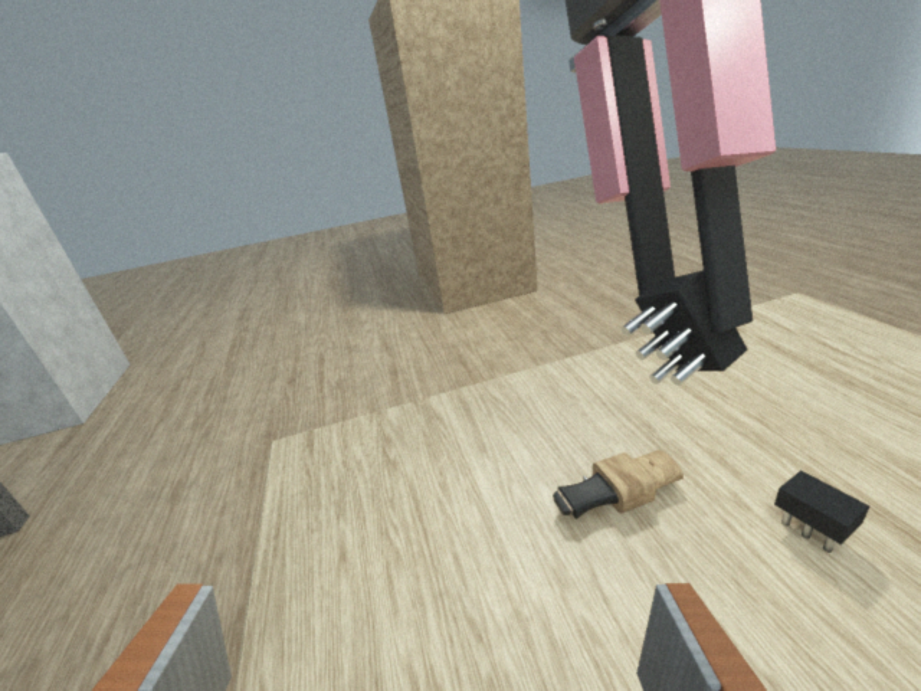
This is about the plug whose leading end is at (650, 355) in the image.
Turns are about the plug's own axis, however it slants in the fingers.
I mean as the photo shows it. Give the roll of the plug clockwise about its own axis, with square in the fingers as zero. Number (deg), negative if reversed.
-8
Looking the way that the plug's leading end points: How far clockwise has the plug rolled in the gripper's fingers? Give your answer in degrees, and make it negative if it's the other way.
8
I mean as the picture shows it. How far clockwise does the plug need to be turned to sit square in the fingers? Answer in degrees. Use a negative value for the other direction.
8
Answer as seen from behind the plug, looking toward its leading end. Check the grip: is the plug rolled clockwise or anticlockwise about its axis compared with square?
Clockwise
